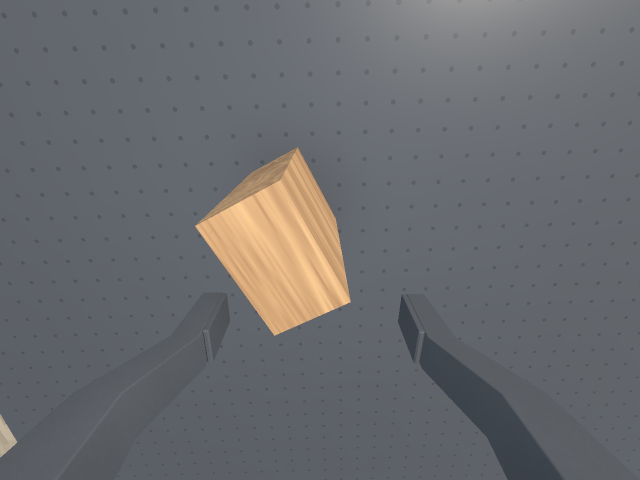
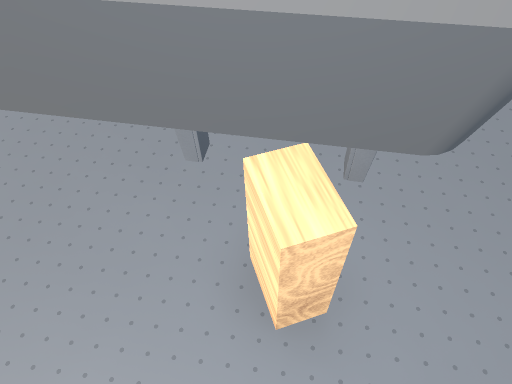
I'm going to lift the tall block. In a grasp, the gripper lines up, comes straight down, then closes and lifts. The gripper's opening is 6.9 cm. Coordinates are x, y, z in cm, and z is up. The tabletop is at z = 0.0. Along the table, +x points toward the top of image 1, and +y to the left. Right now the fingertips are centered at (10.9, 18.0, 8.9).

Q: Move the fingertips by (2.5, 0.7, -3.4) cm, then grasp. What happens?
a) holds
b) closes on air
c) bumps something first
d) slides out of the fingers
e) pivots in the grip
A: a

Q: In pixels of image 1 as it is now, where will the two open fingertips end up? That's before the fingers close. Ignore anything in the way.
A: (226, 220) and (371, 221)

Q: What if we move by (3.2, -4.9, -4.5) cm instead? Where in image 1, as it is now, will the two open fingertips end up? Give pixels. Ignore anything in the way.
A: (342, 198) and (479, 200)

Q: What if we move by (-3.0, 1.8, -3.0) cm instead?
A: (216, 321) and (347, 322)

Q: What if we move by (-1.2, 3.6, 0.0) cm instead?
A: (146, 331) and (311, 332)
